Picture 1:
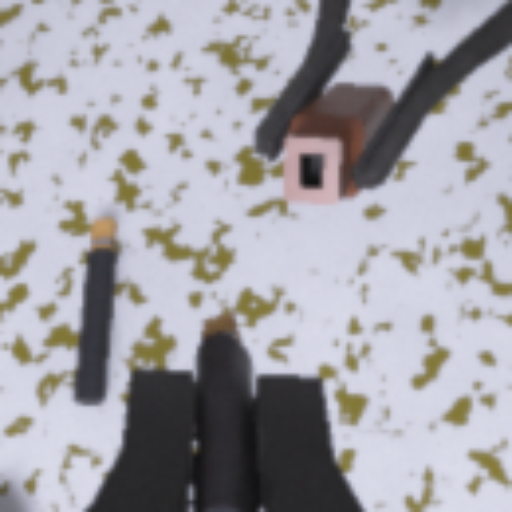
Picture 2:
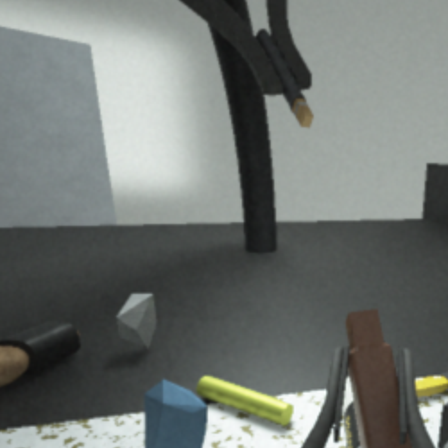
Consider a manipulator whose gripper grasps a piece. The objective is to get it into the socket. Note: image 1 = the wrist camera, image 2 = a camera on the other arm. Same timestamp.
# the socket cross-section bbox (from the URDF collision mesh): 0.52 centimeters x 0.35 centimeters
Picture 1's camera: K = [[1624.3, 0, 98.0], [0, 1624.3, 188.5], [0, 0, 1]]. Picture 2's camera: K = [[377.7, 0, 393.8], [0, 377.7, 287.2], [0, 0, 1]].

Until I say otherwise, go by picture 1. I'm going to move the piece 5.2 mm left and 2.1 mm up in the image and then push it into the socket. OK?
Not yet. Tilt the piece's tail end 15° left and 4° up in the image, pivoting on its tip. Roll it 17° clockwise, as seen from its tail end. Then make that move, and guide it straight in.
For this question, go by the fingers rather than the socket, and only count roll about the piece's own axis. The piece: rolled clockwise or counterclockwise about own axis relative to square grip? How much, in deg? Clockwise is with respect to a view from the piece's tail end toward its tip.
Unclear from this view: probably between 13° counterclockwise and 41° counterclockwise. A closer look or another angle would help.
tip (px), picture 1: [224, 336]
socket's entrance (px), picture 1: [311, 171]
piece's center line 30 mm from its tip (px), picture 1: [225, 468]
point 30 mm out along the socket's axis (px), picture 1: [264, 220]
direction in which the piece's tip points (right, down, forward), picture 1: [0.07, -0.29, 0.96]
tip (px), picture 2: [307, 122]
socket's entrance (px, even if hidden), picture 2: [360, 315]
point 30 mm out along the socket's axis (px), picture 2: [343, 221]
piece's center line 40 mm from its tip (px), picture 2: [265, 44]
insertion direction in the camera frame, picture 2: [0.21, 0.93, -0.32]
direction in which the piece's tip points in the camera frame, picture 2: [0.45, 0.84, -0.29]
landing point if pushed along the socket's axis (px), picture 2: [341, 320]
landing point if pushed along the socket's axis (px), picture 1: [347, 188]
